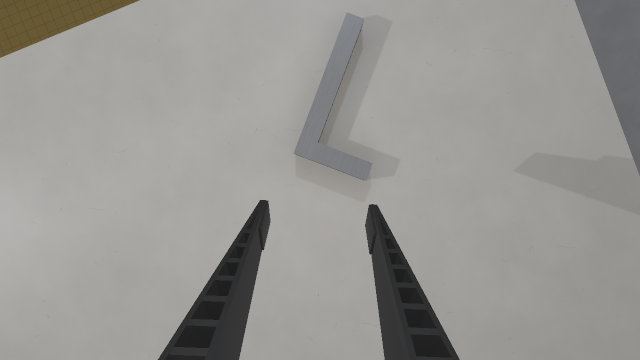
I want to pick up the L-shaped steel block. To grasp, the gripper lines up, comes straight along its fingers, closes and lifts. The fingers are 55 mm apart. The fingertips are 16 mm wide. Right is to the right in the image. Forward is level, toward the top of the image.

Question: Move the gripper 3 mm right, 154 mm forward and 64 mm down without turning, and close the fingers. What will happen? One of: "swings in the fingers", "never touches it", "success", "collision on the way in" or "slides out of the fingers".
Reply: never touches it

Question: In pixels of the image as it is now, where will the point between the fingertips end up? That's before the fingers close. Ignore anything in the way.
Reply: (322, 5)
